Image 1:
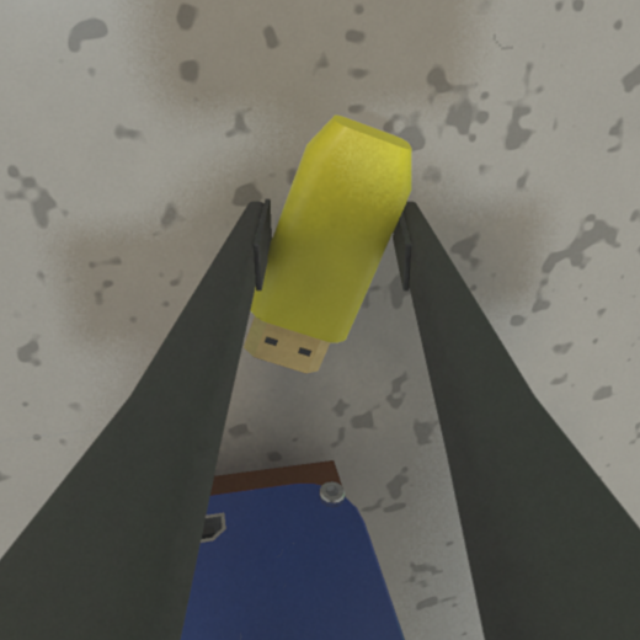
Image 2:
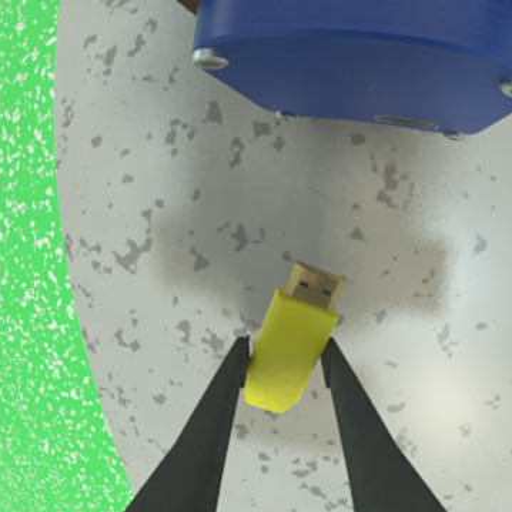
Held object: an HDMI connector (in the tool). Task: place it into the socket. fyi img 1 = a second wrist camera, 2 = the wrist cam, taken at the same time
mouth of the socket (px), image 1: (185, 531)
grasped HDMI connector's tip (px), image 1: (280, 359)
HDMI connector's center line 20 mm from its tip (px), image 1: (319, 263)
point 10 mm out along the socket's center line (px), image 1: (185, 494)
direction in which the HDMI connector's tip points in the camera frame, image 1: [-0.35, 0.88, 0.32]
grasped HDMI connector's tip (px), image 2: (321, 271)
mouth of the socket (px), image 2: (407, 121)
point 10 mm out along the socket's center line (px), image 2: (403, 159)
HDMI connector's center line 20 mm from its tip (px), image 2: (293, 336)
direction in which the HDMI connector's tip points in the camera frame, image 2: [0.35, -0.83, -0.44]
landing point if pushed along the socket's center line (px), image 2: (336, 112)
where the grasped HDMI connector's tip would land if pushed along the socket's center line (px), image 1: (272, 523)

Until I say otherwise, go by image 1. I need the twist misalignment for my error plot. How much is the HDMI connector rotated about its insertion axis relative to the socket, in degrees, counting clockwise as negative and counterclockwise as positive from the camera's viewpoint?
-14°

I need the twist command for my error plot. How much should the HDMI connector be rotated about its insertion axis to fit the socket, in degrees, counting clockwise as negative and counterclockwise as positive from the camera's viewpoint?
14°

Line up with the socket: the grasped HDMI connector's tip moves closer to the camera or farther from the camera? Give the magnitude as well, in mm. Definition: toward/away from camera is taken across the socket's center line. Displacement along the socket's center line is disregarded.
1 mm closer

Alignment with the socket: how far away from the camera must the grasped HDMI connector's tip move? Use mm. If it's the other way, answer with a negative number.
-1

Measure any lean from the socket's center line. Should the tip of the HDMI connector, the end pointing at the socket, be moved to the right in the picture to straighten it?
Yes

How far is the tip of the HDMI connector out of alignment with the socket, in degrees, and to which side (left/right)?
16 degrees, left
